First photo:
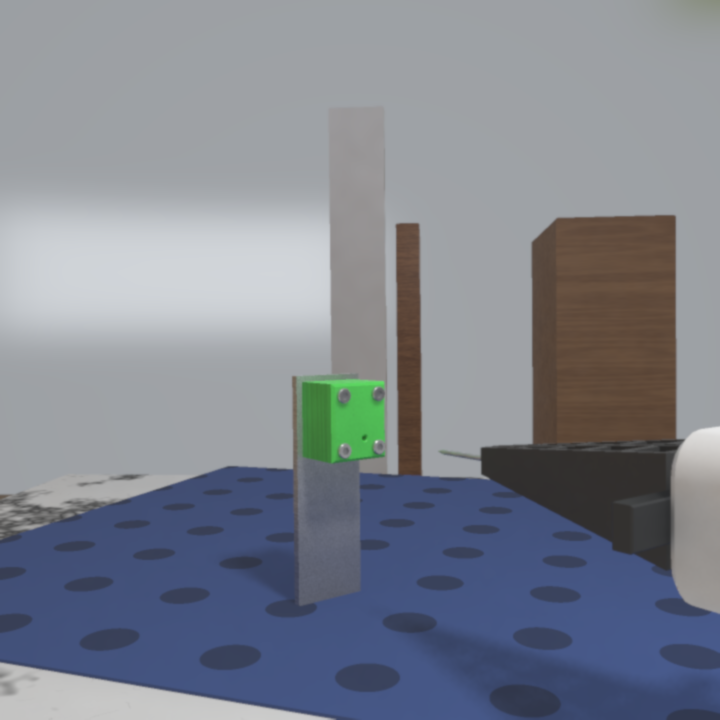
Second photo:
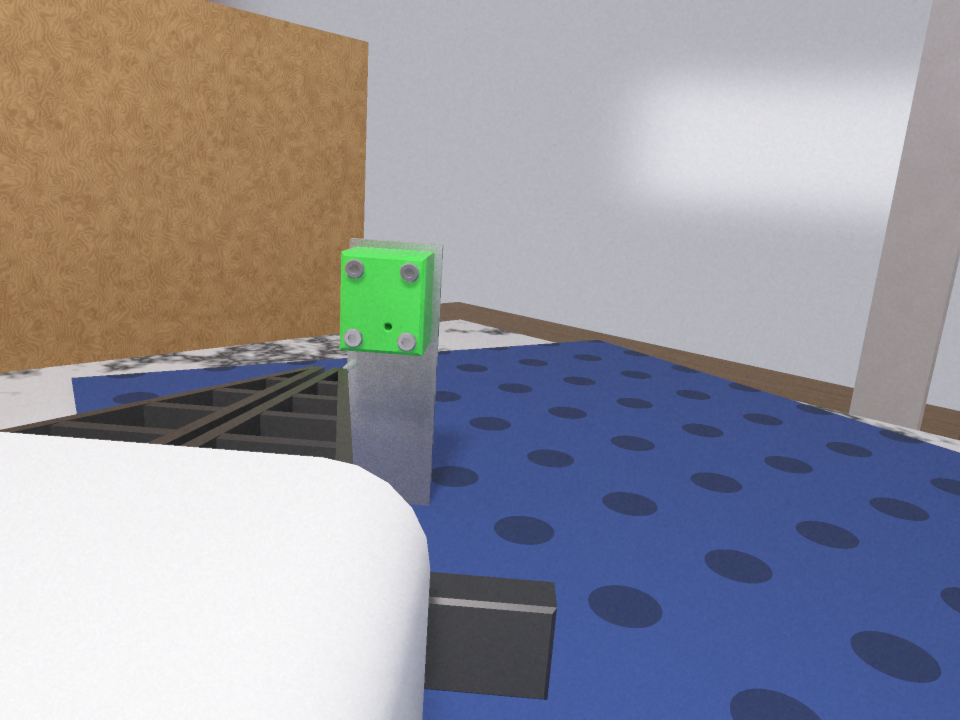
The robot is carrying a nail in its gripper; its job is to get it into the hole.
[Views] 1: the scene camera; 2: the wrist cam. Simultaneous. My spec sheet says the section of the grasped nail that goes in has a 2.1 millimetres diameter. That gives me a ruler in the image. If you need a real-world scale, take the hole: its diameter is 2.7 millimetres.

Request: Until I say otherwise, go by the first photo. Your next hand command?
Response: It's lined up and straight, so push it straight in.
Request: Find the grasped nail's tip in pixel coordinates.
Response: (438, 451)
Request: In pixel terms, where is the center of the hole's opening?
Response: (364, 438)
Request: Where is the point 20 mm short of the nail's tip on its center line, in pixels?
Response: (473, 456)
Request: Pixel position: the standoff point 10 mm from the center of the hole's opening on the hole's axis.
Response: (378, 440)
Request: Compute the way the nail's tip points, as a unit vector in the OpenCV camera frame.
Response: [-0.58, -0.01, 0.81]
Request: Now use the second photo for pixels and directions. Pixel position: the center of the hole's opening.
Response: (387, 327)
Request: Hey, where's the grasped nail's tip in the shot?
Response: (355, 360)
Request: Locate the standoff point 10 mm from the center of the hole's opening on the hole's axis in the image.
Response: (382, 332)
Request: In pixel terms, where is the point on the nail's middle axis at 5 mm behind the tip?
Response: (351, 364)
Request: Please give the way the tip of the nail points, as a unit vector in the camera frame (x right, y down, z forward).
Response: [0.05, -0.24, 0.97]
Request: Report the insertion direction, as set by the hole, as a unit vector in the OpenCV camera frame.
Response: [0.05, -0.24, 0.97]
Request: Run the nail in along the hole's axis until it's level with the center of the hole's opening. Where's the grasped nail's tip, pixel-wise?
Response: (387, 327)
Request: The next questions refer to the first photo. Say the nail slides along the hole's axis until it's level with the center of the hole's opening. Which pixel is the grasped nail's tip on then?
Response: (364, 438)
